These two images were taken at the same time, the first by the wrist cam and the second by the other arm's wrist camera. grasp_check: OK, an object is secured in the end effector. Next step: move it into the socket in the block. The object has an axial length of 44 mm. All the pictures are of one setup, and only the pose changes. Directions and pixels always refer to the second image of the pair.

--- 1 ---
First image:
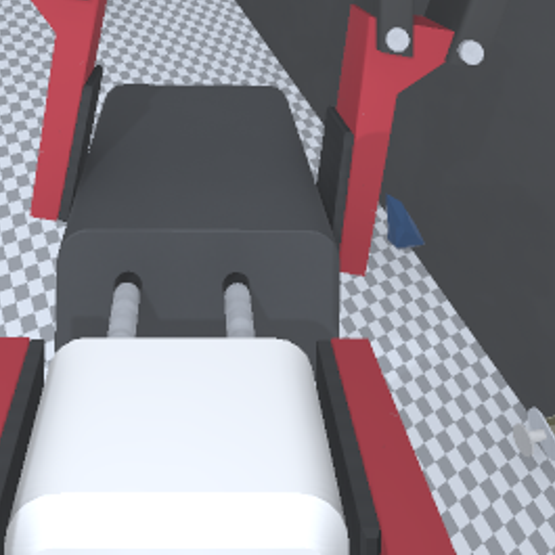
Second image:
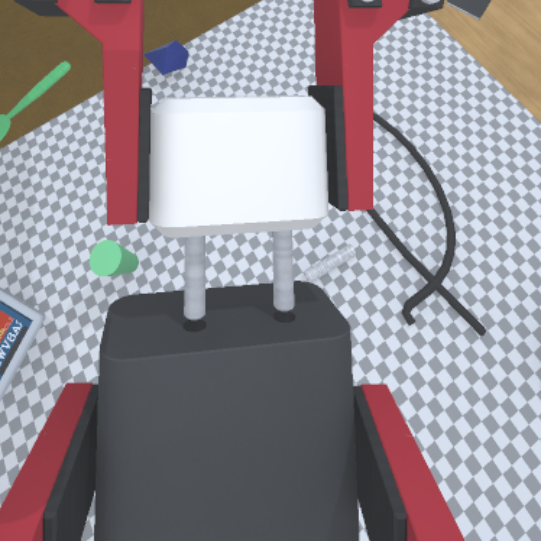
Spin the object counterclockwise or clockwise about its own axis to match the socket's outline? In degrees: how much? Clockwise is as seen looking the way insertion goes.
0.0°

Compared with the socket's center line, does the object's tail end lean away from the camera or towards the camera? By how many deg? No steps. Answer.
0.0°

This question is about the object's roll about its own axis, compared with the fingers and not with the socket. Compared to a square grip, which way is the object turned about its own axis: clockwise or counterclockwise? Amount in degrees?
0.0°

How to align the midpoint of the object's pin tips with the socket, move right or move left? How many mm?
0 mm

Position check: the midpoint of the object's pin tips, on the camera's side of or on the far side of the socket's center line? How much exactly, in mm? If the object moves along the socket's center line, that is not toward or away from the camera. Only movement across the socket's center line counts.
0 mm

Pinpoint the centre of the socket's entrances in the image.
[240, 320]

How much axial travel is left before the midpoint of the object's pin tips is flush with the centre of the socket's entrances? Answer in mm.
2 mm

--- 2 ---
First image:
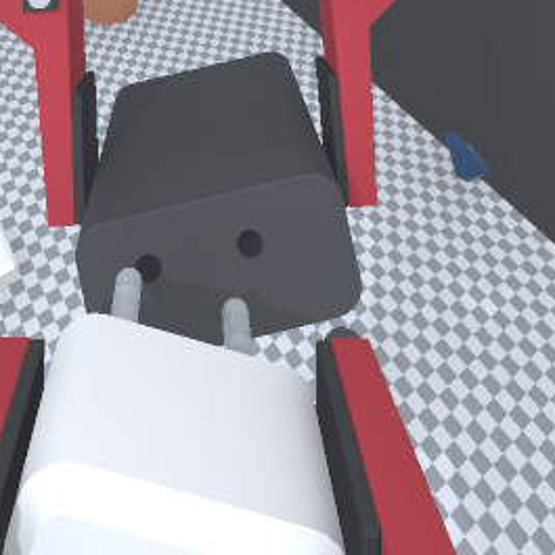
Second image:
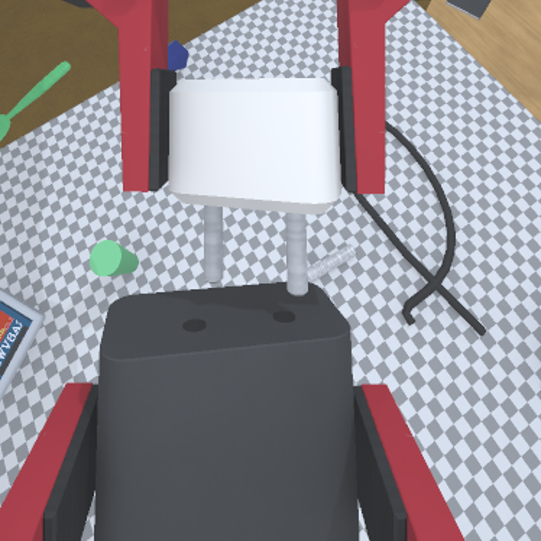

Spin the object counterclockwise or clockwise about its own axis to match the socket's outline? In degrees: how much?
counterclockwise, 29.1°

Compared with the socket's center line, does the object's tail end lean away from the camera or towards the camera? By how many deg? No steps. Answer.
0.0°

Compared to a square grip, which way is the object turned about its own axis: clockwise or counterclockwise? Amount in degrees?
clockwise, 15.4°

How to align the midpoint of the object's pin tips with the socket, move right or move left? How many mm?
left, 3 mm

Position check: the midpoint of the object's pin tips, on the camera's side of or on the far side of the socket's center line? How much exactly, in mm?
far side, 2 mm

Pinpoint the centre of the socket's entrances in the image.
[240, 320]

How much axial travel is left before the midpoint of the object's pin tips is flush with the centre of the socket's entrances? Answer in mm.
6 mm

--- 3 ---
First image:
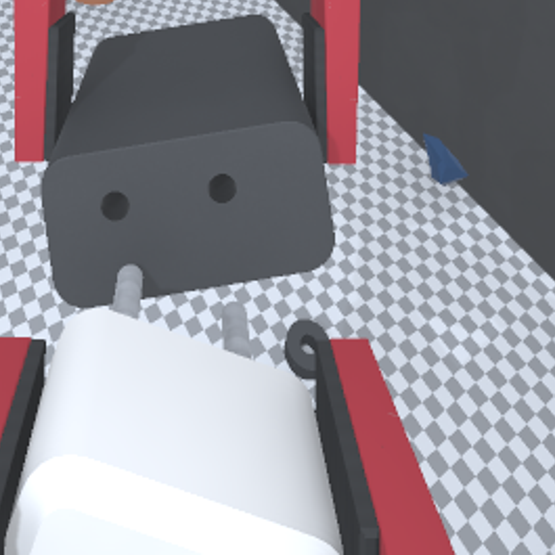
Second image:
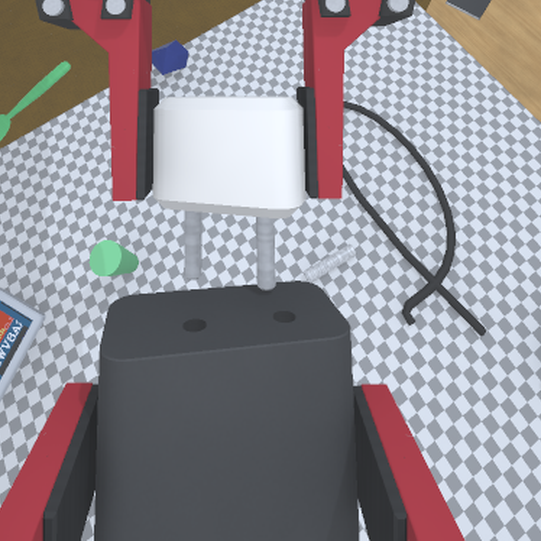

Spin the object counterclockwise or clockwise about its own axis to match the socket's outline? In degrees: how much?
counterclockwise, 28.3°

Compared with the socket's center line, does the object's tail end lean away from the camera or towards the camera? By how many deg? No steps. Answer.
0.0°

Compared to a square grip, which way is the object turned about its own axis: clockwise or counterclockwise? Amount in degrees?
clockwise, 18.7°

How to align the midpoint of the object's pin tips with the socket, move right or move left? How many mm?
right, 3 mm

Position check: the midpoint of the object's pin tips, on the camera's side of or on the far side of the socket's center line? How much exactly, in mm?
far side, 16 mm

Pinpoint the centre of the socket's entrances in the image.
[240, 320]

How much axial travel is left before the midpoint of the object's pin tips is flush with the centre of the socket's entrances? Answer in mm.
1 mm

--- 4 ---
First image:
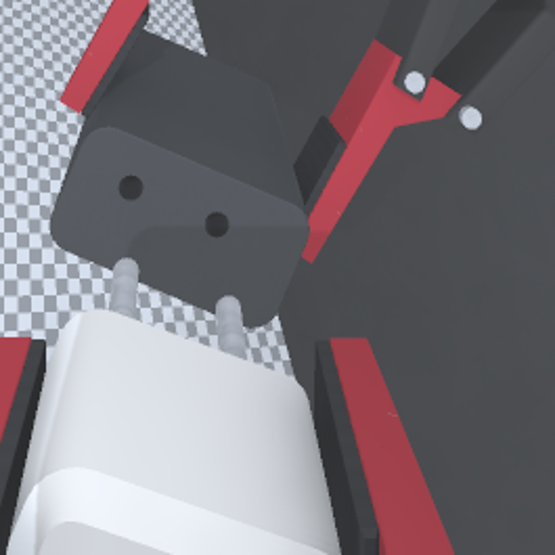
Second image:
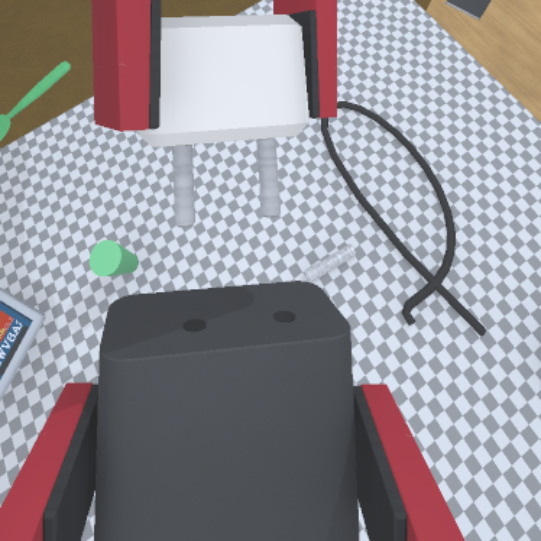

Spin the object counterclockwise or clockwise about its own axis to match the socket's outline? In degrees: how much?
clockwise, 1.0°

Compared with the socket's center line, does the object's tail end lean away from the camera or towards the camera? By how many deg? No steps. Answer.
away, 1.4°

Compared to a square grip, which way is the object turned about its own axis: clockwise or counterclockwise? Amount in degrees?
clockwise, 21.4°

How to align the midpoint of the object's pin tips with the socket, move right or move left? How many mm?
right, 2 mm

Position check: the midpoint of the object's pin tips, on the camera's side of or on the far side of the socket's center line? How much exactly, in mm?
far side, 1 mm

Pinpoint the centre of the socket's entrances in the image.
[240, 320]

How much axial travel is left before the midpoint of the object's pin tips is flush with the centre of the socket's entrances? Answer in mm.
20 mm
